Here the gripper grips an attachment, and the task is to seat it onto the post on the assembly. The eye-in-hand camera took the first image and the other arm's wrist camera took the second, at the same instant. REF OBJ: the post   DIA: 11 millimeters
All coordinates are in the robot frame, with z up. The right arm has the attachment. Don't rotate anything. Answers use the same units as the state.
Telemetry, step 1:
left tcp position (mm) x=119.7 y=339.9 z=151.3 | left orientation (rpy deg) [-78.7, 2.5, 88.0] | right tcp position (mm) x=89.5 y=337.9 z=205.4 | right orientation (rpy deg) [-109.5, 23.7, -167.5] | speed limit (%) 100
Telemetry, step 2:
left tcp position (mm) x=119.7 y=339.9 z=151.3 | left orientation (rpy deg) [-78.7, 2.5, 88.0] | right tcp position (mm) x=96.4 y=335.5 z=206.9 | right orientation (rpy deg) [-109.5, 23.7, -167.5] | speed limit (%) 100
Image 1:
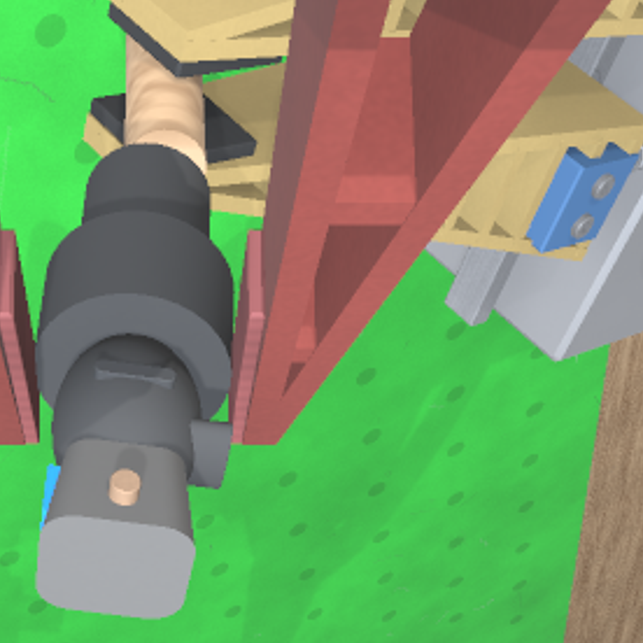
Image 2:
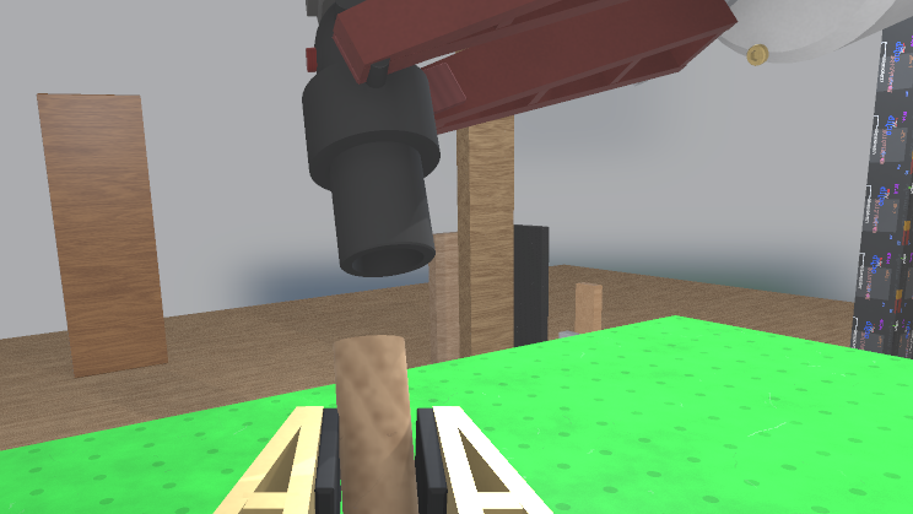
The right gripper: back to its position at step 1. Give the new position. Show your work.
Now at x=96.4 y=335.5 z=206.9
Move by x=-6.9 y=2.4 z=-1.5
x: 96.4 - 6.9 = 89.5
y: 335.5 + 2.4 = 337.9
z: 206.9 - 1.5 = 205.4
=> x=89.5 y=337.9 z=205.4
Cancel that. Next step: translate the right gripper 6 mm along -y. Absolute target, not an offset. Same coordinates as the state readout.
x=96.4 y=329.5 z=206.9
